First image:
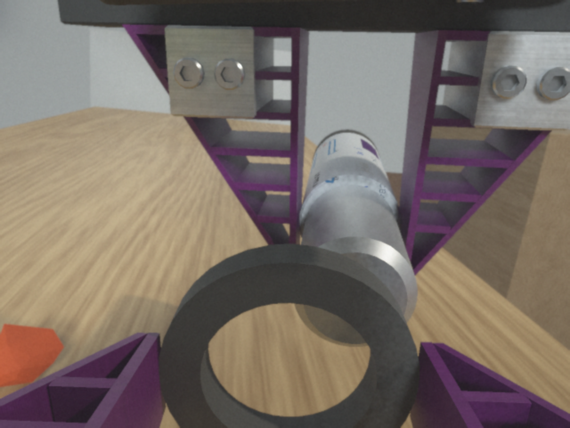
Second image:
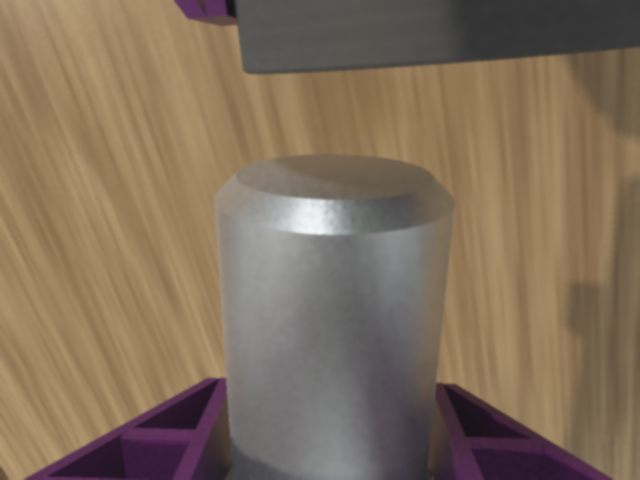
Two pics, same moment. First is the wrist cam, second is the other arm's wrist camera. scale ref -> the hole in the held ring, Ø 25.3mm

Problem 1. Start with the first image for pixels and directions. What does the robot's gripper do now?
Tilt the held ring's back end 5 degrees left, pivoting on its leading end. Shift the held ring 10 mm right and 4 mm towards the camera. Then slide it straight on.
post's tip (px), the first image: [354, 299]
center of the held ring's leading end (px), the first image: [289, 352]
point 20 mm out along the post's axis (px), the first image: [359, 377]
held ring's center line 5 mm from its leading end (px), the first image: [288, 373]
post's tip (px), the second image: [334, 173]
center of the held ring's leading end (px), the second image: [446, 56]
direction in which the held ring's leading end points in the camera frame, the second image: [0.08, 0.94, 0.34]
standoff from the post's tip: 10 mm
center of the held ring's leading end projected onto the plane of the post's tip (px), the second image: [436, 164]
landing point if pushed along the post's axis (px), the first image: [294, 317]
